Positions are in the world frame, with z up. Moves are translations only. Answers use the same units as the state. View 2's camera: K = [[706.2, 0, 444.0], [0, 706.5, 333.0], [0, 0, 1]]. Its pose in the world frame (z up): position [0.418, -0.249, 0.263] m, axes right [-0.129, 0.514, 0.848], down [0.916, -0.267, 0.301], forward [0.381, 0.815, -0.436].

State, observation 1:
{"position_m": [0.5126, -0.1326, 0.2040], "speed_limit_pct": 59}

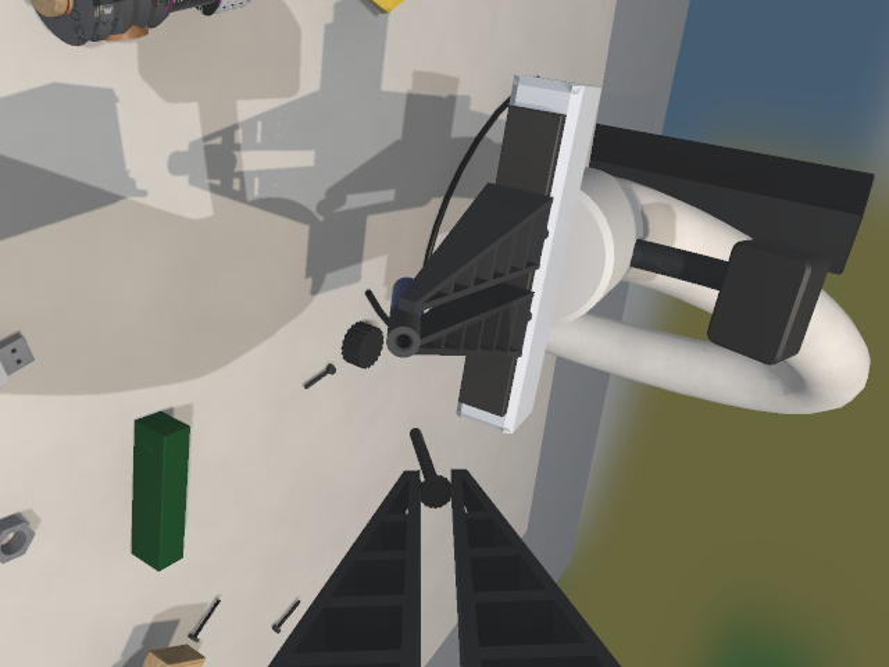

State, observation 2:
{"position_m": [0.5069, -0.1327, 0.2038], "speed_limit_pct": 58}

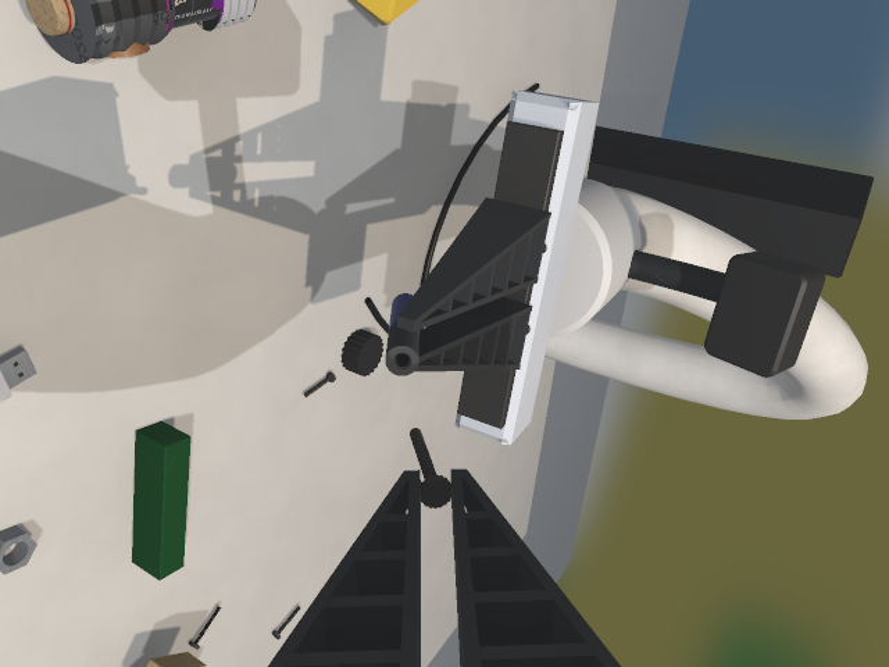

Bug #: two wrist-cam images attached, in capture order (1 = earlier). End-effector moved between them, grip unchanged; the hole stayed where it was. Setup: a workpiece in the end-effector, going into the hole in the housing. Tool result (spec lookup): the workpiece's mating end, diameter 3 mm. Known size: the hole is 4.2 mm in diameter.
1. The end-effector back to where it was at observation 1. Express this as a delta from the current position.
[0.0057, 0.0001, 0.0002]
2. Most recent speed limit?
58%
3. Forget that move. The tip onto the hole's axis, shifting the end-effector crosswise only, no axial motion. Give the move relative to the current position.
[-0.0055, -0.0025, -0.0039]
